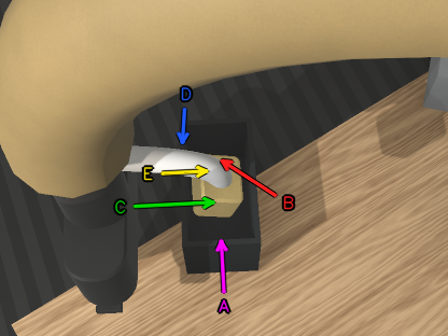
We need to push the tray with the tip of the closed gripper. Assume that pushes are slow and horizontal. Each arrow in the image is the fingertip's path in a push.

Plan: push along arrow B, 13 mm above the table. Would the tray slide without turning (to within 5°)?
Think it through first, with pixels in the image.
The push goes from (275, 195) to (222, 160).
In the image, it goes mostly left.
The center of mass is at (218, 199). Projected to the push's height, it's at (219, 205).
The push's line passes above the center of mass.
Pushing left, above the center of mass, turns it counterclockwise.
Answer: No
